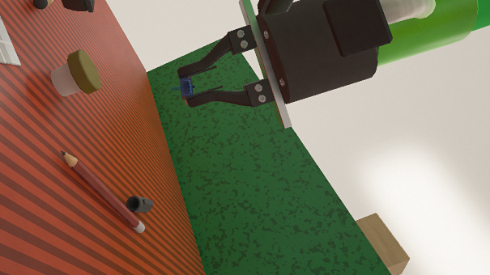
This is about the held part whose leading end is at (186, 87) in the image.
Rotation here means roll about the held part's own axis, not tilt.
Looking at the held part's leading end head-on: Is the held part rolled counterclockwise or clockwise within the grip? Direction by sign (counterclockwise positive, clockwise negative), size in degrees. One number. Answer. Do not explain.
-12
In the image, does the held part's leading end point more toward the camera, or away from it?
toward
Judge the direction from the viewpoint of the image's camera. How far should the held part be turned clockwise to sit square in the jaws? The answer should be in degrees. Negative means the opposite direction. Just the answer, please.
-12
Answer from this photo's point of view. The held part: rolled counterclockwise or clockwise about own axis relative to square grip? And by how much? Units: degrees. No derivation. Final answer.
clockwise, 12°
